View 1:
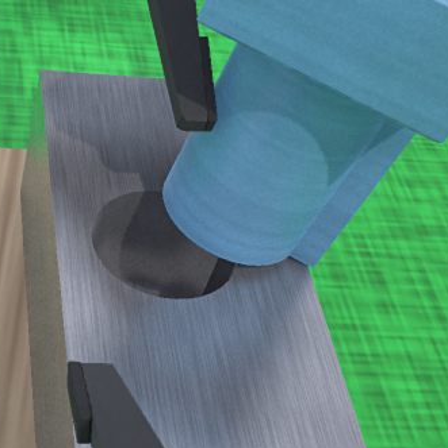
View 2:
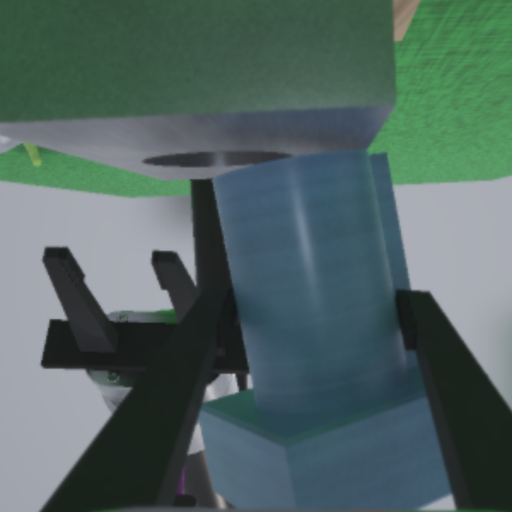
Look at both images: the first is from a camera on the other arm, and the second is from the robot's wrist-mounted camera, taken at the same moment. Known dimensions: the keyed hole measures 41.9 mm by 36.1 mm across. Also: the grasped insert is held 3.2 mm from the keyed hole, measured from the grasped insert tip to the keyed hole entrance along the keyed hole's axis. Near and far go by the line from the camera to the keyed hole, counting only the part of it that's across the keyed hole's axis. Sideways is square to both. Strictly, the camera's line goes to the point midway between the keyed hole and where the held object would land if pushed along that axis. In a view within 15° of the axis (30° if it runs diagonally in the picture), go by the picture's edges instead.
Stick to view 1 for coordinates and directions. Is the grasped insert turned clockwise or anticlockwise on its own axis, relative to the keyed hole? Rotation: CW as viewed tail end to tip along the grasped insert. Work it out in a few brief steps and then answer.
Across its tip, its midline runs from (156, 172) to (306, 251)
Matched to the keyed hole, that would run from (152, 198) to (306, 224)
So it's rolled about 29° clockwise
Final answer: clockwise

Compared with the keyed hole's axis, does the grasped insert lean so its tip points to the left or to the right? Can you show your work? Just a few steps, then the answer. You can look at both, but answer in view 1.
Tip at (230, 211)
50 mm back along its center line: (336, 38)
If it were straight, that would be at (306, 35)
The difference has a component of 29.4 px to the right
At about 5.0 px/mm, that's 29.4 / 5.0 = 5.9 mm
Its tail end leans asin(5.9 / 50) = 7° that way, so its tip points to the left
Final answer: left

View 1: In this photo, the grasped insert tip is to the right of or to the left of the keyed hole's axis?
right

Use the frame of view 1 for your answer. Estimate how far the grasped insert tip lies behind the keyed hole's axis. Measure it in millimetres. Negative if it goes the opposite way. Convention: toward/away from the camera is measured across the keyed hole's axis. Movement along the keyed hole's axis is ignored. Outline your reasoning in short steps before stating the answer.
View 1: tip at (230, 211), keyed hole at (164, 242)
View 2: tip at (290, 166), keyed hole at (219, 159)
Let g be the gap along the axis, d the offset away from view 1's camera, and s the offset to the right in view 1
s ≈ 12.2 mm
In view 1 it looks 12.4 mm out along the axis: 0.73 g + 0.69 d - 0.03 s = 12.4
In view 2 it looks 2.0 mm out along the axis: 1.0 g - 0.09 d + 0.03 s = 2.0
Solving: g = 3.0 mm, d = 15.3 mm
Final answer: 15.3

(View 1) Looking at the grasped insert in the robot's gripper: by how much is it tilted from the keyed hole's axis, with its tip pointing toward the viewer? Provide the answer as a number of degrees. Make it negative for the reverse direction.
4

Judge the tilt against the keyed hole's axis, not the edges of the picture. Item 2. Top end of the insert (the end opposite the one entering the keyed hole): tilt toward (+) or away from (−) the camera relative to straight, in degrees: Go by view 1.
-4°
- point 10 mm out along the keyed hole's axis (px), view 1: (175, 212)
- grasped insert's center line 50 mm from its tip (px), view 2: (330, 379)
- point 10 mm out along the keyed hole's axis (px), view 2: (221, 201)
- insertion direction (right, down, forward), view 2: [-0.05, -1.00, -0.08]
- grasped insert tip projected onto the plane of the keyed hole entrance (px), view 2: (290, 152)
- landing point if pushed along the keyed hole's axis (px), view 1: (227, 220)
